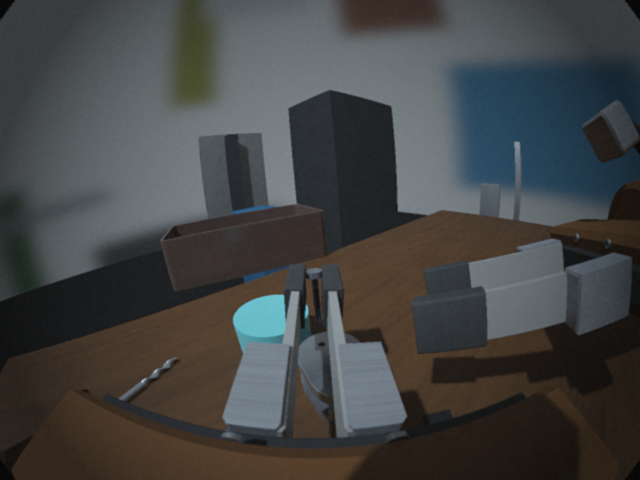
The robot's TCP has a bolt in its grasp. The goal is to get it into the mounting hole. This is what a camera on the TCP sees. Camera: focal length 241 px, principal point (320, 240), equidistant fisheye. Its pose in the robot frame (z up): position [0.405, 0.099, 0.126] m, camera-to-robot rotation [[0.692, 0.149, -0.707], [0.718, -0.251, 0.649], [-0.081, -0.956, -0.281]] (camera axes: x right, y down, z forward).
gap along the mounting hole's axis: 13 mm

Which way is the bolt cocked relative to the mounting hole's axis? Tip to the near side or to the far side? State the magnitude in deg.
near side, 7°

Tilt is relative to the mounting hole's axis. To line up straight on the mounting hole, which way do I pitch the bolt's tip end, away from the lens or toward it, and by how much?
Away from the lens, 7°
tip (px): (318, 321)

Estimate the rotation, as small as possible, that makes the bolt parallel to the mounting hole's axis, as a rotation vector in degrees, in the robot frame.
[4, 5, 0]
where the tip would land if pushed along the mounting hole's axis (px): (320, 338)
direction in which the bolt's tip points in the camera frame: [0.09, 0.98, 0.17]

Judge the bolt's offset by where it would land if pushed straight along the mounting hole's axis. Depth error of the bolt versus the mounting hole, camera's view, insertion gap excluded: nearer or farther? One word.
farther

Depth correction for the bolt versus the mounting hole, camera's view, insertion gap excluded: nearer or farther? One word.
nearer

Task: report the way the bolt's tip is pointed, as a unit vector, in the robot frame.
[0.09, -0.08, -0.99]

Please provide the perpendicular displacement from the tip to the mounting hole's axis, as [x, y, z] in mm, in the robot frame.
[4.6, -3.4, 0.0]
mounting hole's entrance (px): (321, 343)
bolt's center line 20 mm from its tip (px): (315, 290)
